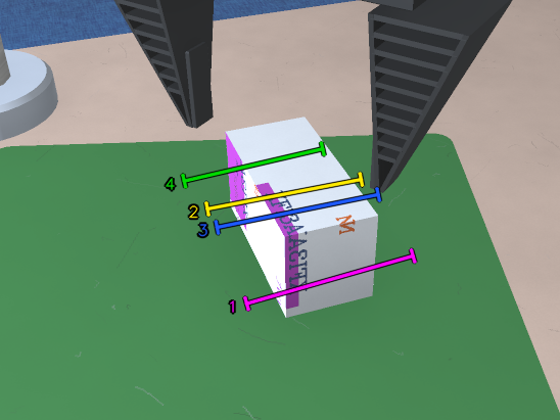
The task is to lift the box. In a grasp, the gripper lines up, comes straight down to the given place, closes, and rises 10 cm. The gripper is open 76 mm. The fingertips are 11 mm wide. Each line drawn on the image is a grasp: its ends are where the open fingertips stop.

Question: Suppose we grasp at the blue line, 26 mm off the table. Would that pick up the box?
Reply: Yes.
